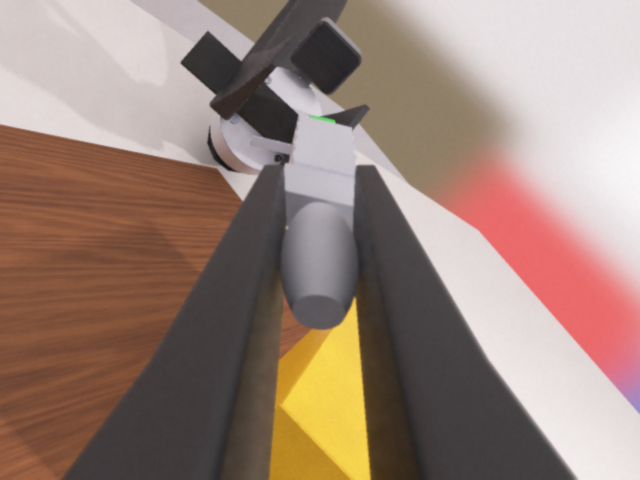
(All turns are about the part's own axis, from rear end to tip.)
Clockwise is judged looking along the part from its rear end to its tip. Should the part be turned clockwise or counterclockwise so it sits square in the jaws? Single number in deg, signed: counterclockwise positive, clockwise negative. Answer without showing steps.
+14
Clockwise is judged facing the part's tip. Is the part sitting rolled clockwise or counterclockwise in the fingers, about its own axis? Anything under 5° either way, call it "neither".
counterclockwise
